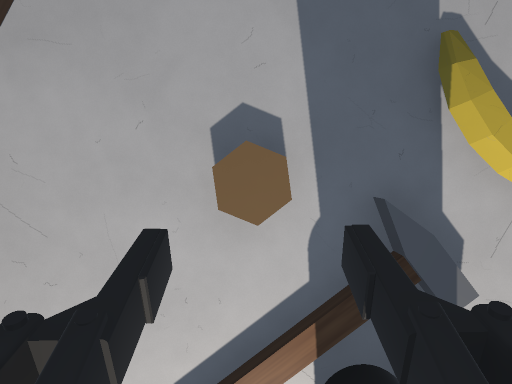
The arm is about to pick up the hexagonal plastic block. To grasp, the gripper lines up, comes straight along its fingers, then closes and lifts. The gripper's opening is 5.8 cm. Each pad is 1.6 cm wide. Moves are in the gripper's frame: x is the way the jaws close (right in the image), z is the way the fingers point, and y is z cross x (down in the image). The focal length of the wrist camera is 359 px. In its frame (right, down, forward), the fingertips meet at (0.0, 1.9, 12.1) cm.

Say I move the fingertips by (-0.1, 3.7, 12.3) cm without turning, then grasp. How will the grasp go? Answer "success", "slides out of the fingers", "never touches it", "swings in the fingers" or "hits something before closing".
success

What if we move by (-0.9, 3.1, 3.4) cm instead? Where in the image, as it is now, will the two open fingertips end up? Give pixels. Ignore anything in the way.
(174, 268) and (300, 265)

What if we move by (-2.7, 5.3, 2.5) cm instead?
(136, 320) and (262, 318)
